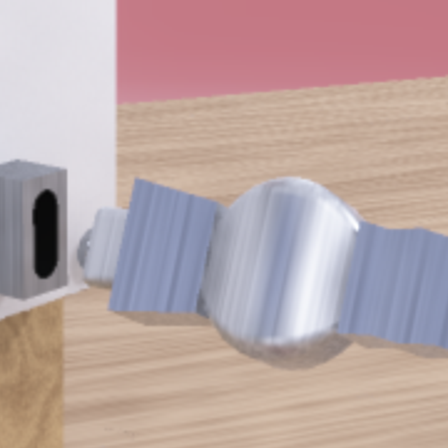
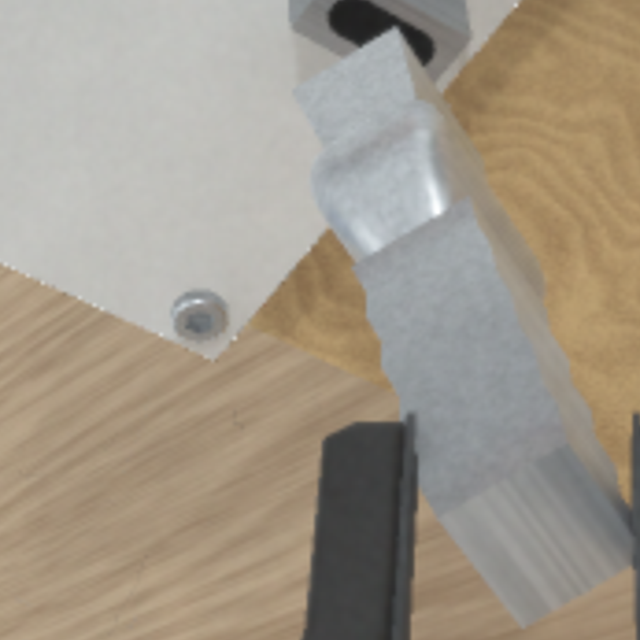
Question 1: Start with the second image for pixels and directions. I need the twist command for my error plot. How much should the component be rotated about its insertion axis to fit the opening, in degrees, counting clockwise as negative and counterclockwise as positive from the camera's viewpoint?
25°
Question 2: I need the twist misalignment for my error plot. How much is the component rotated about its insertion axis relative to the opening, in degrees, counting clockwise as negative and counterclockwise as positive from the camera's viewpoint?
-25°
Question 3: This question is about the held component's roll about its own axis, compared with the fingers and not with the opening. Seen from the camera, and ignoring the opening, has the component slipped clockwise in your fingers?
No
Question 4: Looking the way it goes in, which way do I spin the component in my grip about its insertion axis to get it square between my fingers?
Clockwise
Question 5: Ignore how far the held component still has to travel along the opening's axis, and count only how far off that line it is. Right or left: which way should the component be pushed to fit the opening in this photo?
It should be pushed to the right.
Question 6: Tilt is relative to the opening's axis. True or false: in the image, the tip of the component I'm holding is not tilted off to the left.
False
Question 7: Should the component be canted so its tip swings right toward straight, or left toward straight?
Right
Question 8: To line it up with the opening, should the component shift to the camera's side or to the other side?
the camera's side
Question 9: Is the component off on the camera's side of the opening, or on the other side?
the other side
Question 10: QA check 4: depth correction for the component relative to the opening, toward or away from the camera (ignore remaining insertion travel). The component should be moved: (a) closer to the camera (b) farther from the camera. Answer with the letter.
a
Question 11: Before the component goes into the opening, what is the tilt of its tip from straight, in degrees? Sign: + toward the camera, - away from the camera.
-8°
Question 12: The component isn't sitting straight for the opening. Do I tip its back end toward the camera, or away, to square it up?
Away
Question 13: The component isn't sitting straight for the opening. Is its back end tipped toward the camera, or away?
Toward
